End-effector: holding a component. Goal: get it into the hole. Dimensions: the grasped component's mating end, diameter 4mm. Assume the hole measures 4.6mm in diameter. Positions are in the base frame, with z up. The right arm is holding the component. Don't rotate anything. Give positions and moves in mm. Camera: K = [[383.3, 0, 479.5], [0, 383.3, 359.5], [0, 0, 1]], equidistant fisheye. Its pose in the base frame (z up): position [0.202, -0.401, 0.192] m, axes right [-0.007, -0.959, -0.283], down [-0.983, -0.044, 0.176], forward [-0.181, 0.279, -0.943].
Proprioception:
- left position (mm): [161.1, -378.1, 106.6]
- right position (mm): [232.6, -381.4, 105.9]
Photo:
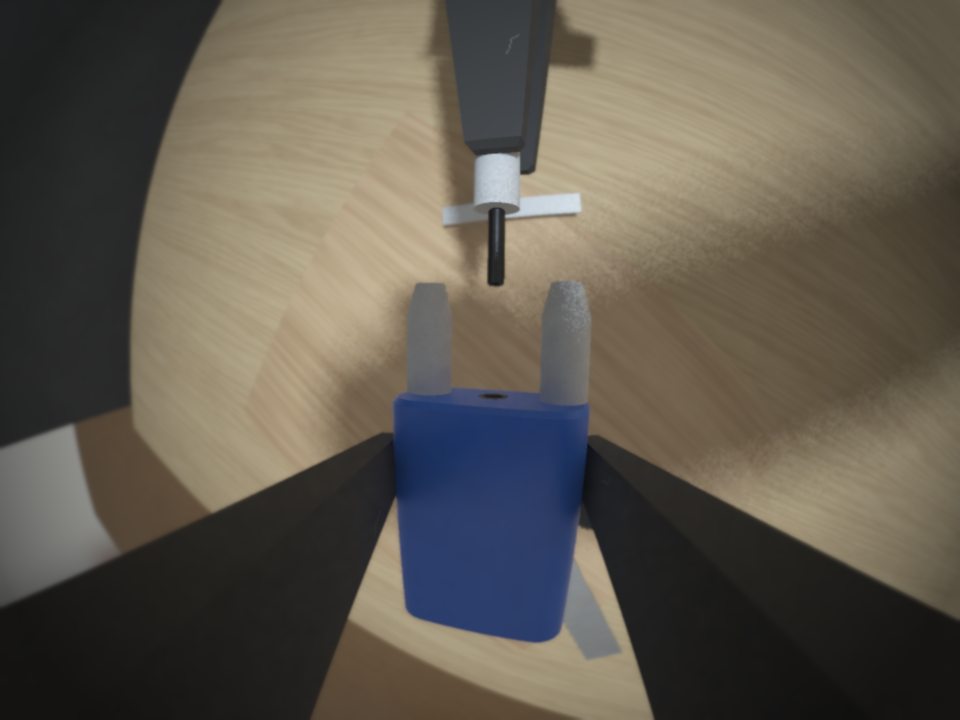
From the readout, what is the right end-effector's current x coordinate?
232.6
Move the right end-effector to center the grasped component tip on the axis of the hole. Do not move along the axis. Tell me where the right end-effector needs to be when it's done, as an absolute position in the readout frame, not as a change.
[232.6, -381.4, 105.9]
